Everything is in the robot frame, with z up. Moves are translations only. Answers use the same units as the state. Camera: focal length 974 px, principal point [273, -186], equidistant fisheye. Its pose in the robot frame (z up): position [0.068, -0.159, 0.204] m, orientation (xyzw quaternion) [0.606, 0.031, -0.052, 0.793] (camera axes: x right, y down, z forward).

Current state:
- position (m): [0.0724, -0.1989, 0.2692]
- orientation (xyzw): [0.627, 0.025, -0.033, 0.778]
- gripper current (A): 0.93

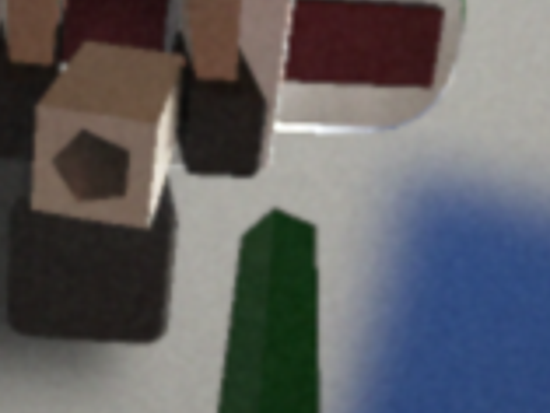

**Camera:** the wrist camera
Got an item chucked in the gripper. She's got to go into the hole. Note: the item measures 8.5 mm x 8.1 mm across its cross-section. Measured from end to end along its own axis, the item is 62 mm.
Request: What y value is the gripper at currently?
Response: -0.1989 m

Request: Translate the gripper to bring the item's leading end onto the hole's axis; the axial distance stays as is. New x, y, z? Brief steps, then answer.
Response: Now at [0.0724, -0.1989, 0.2692]
Move by [-0.0216, -0.0012, -0.0054]
x: 0.0724 - 0.0216 = 0.0508
y: -0.1989 - 0.0012 = -0.2001
z: 0.2692 - 0.0054 = 0.2638
=> [0.0508, -0.2001, 0.2638]

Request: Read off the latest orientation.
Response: [0.627, 0.025, -0.033, 0.778]

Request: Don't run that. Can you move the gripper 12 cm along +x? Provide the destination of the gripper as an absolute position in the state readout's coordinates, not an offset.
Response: [0.1924, -0.1989, 0.2692]
